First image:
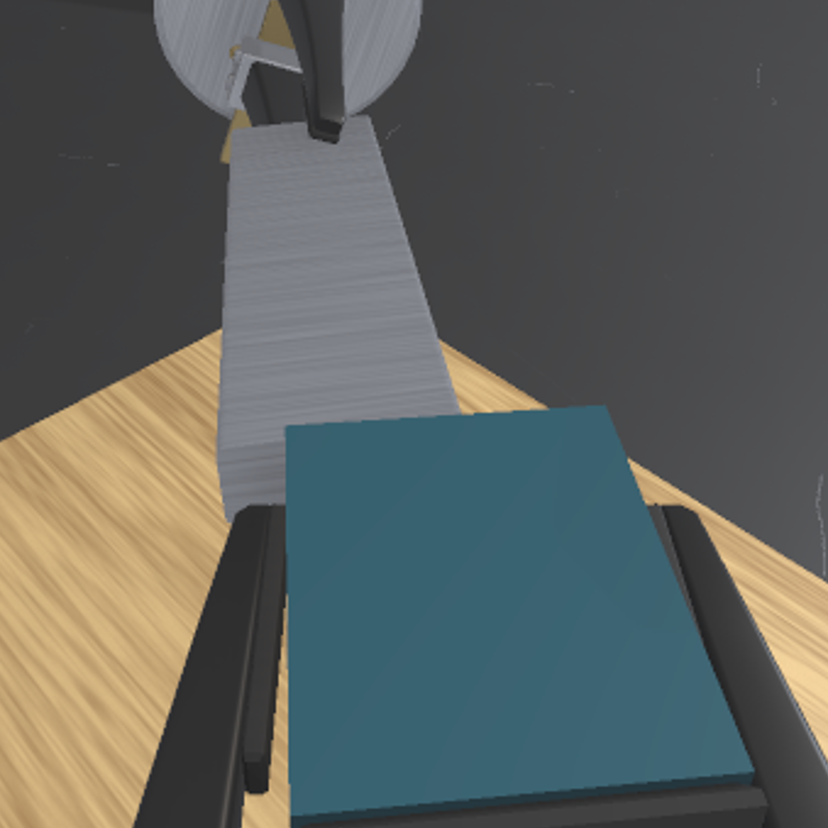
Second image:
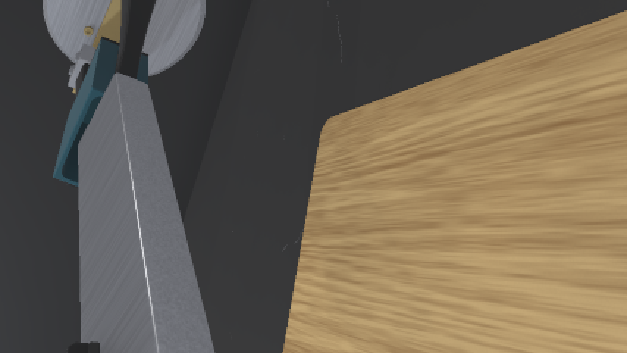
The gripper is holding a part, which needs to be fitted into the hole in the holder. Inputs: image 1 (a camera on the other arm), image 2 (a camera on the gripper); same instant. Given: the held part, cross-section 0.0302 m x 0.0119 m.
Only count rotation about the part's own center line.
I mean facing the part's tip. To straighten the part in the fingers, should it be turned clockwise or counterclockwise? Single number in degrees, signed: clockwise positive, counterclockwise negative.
23
